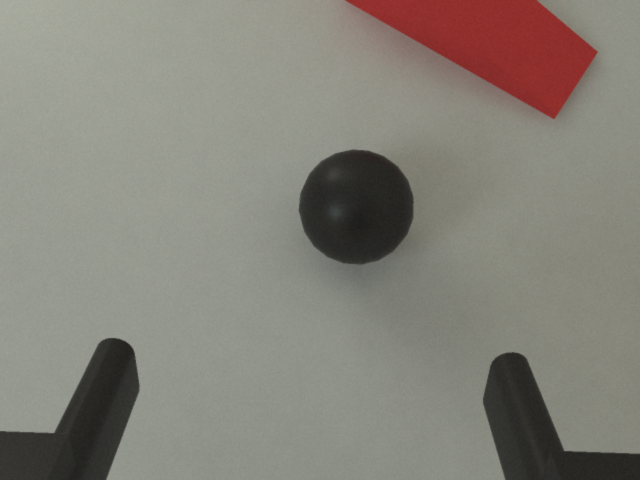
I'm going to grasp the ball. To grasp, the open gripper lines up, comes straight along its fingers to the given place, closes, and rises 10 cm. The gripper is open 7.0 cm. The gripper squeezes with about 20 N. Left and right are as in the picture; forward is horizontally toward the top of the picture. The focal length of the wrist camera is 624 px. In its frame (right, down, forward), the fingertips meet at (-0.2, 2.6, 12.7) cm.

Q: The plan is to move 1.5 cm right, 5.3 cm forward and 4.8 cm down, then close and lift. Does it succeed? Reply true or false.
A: true

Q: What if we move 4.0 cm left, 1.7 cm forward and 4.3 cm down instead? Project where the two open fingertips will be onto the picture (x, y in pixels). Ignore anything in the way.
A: (40, 326) and (294, 335)

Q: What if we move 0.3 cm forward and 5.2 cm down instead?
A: (187, 382) and (435, 391)

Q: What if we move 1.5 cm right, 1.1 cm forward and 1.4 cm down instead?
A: (223, 326) and (526, 337)

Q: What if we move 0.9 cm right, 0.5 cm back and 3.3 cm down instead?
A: (209, 406) and (488, 416)
